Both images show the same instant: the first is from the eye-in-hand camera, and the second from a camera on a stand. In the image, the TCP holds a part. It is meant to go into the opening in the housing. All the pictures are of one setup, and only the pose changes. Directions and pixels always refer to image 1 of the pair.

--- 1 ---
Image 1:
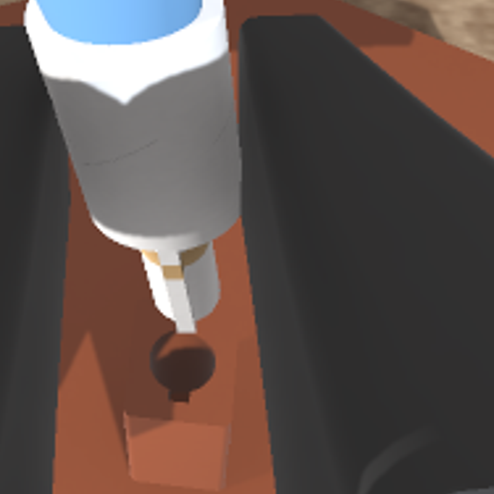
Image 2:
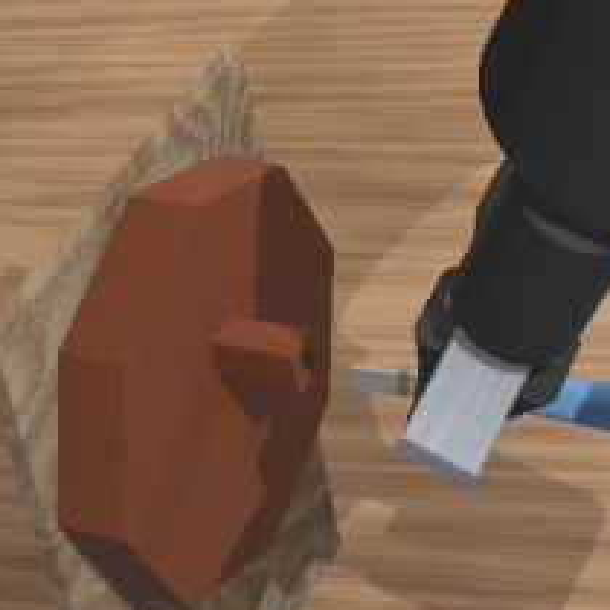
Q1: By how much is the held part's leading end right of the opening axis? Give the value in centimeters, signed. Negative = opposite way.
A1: 0.03
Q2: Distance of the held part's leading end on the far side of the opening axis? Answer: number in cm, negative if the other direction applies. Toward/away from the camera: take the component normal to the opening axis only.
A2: 0.15
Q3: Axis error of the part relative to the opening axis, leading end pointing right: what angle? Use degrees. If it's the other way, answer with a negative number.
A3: 5.5
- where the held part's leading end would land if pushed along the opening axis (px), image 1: (186, 345)
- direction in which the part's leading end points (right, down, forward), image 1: [0.17, 0.51, 0.84]

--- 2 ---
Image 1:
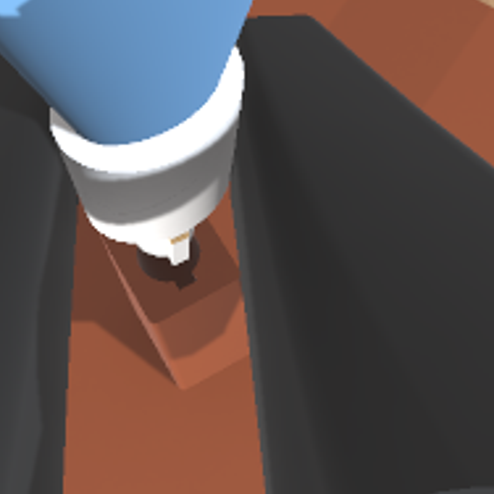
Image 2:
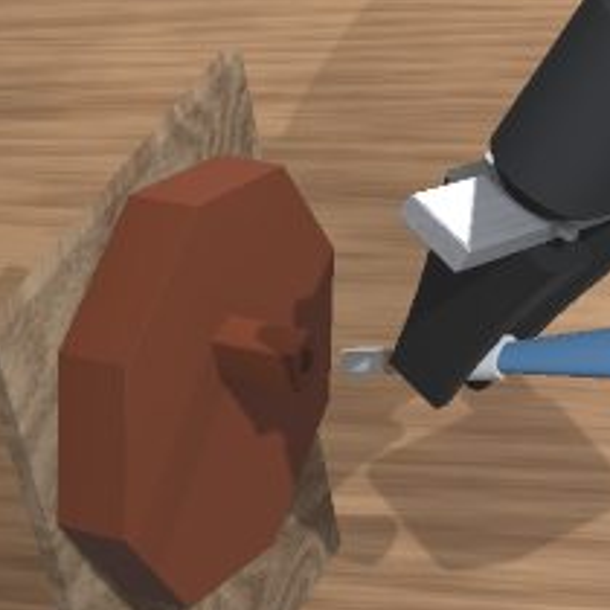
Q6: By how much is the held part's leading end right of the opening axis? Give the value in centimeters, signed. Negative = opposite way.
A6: 0.03
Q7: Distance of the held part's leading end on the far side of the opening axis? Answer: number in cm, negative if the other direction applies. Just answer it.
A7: -0.20
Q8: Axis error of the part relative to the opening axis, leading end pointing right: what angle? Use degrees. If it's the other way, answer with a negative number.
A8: -2.2
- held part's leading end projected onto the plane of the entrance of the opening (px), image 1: (178, 269)
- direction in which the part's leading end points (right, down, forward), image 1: [0.10, 0.26, 0.96]

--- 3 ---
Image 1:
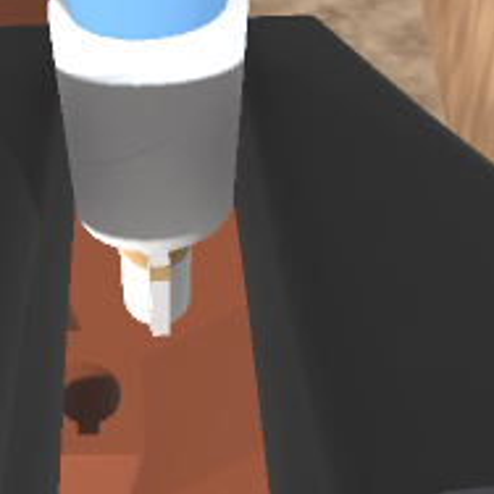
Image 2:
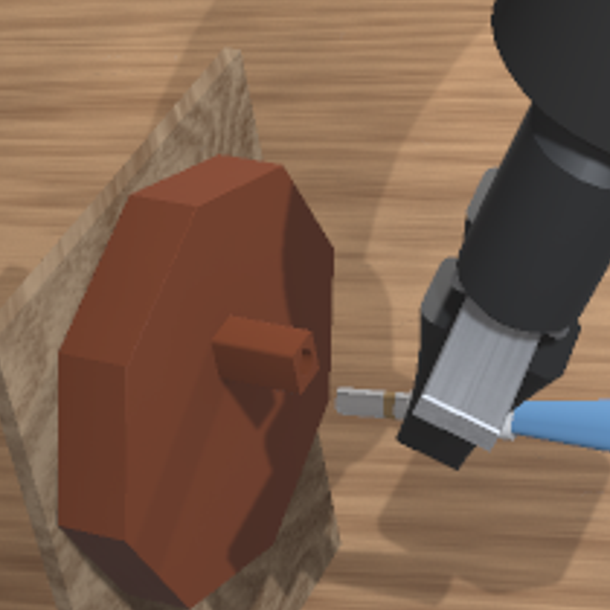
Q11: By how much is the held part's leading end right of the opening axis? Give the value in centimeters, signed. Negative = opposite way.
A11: 0.41
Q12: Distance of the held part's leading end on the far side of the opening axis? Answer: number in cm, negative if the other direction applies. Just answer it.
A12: 0.53
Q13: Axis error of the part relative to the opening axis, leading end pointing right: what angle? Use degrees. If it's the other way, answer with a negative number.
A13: 6.2
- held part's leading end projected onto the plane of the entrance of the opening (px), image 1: (145, 344)
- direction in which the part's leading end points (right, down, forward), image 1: [0.08, 0.52, 0.85]

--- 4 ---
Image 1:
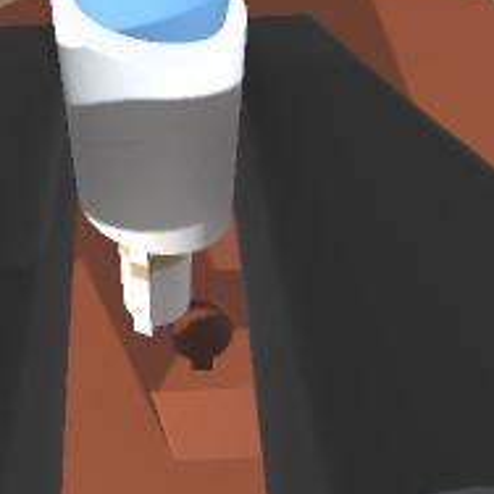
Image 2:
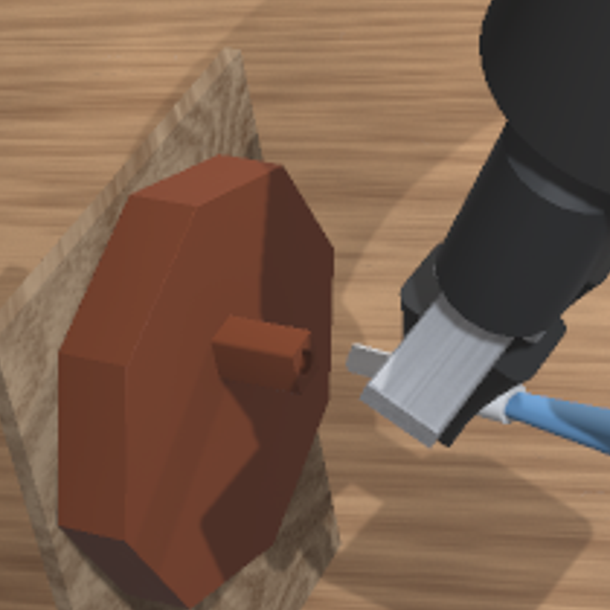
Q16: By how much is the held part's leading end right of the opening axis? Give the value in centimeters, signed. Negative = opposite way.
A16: -0.28
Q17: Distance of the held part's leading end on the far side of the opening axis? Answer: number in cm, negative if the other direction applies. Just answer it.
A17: -0.05
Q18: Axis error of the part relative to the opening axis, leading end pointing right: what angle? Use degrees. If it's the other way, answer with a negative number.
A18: -5.7
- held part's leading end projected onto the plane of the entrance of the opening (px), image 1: (170, 341)
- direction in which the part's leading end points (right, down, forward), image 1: [0.08, 0.52, 0.85]
